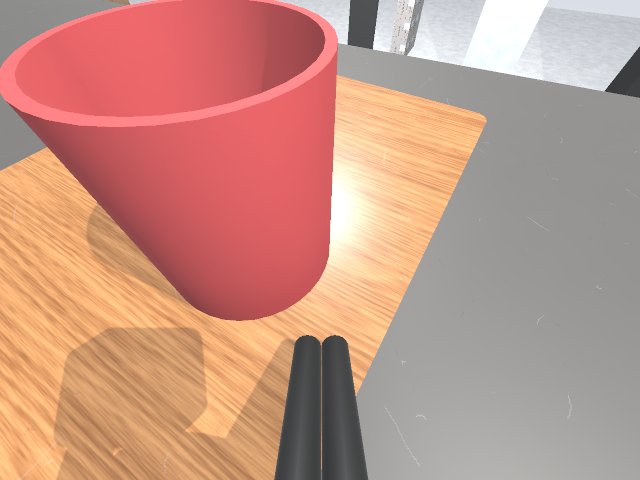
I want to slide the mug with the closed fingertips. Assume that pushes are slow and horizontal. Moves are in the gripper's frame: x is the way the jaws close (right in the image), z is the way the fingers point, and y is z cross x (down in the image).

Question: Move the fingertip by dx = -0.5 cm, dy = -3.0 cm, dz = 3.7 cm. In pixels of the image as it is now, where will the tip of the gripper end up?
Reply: [310, 257]

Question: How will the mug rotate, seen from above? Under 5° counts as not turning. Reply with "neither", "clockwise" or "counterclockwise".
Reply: counterclockwise

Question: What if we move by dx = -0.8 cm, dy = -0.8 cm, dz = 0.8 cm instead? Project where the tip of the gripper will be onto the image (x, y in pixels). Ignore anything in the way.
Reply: [303, 328]

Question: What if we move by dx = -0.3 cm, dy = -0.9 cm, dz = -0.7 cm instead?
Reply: [313, 349]

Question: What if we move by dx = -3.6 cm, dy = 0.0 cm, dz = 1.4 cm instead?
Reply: [241, 337]

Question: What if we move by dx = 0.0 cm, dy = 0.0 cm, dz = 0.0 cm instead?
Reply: [321, 358]

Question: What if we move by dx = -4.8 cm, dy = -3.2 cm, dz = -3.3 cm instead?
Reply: [138, 333]

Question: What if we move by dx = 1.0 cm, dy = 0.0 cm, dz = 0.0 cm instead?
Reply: [345, 358]

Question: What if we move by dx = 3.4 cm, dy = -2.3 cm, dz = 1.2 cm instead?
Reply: [400, 292]

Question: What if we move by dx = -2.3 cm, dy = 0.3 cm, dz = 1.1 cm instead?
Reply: [270, 346]
